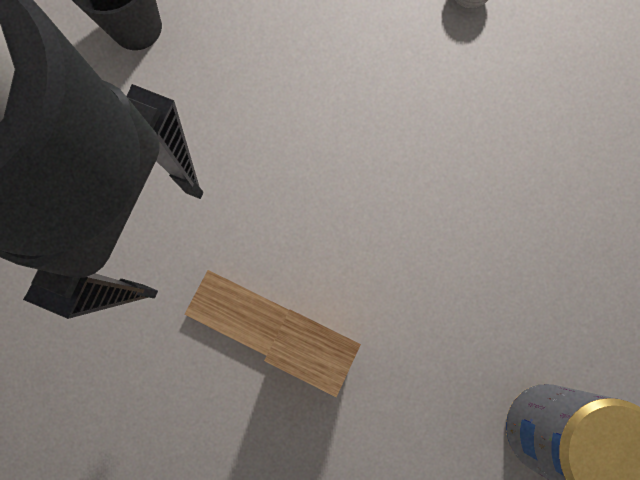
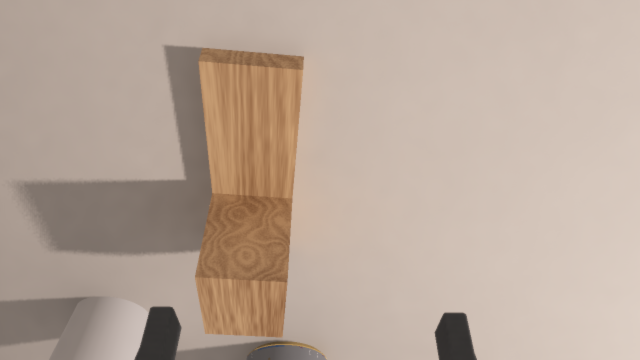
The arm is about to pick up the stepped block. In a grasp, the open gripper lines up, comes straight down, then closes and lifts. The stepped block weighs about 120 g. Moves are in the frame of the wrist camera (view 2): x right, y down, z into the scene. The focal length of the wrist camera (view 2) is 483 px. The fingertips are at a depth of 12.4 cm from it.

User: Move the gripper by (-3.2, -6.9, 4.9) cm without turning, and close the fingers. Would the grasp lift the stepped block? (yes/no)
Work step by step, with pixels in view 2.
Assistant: Open fingertips: (128, 86) and (315, 91)
Their height above the table: 4.0 cm
Way in: clear.
Between the pads: nothing. They close 8.8 cm to the side of it.
Answer: no

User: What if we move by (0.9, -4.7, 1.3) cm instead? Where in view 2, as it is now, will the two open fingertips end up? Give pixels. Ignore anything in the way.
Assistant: (222, 138) and (456, 144)

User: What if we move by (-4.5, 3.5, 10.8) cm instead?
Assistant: (150, 326) and (290, 329)
